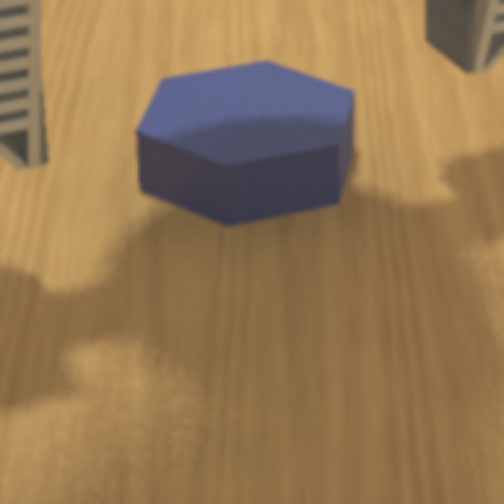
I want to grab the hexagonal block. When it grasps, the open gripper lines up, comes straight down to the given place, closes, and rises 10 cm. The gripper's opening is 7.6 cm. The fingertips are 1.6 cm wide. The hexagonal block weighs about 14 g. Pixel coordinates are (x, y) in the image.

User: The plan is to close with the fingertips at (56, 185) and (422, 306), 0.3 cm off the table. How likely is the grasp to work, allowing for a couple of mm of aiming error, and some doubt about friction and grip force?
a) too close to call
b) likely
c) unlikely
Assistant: c
